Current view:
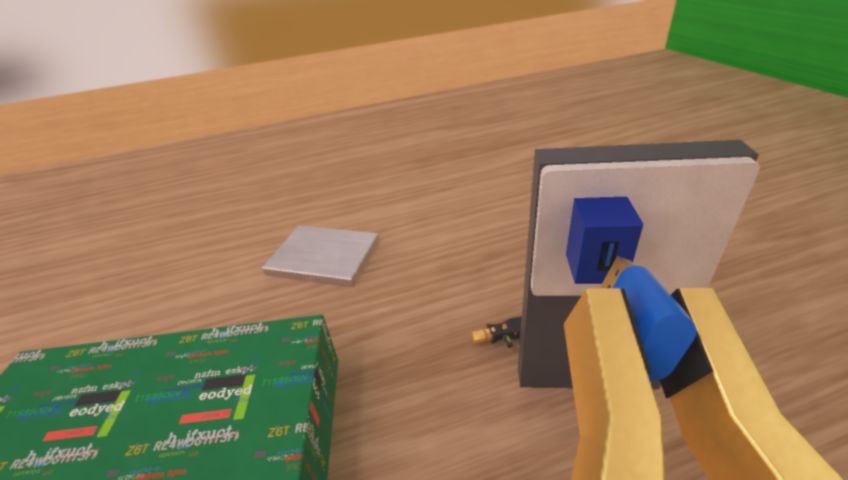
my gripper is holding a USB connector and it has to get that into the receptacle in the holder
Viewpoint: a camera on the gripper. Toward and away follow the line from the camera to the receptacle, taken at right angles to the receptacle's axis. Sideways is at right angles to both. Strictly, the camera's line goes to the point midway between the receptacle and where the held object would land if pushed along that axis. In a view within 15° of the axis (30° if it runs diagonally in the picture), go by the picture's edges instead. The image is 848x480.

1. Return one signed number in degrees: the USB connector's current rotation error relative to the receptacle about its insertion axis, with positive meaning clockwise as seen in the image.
21

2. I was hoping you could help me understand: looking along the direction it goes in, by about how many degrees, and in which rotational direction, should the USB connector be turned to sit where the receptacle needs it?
21° counterclockwise

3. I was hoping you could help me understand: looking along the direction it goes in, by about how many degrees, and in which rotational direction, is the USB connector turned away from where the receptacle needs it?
21° clockwise

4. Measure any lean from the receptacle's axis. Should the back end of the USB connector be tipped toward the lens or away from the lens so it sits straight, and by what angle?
Away from the lens, 18°

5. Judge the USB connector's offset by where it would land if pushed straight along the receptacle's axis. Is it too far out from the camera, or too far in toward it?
Too far in toward the camera, 3.1 mm.

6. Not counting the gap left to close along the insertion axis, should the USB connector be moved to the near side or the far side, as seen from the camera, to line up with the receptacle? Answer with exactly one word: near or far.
far

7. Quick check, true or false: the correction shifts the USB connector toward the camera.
False

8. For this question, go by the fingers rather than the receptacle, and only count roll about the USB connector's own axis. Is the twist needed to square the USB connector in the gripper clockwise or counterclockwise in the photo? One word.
counterclockwise

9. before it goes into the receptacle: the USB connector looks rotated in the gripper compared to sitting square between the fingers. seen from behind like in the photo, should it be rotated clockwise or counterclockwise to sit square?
counterclockwise
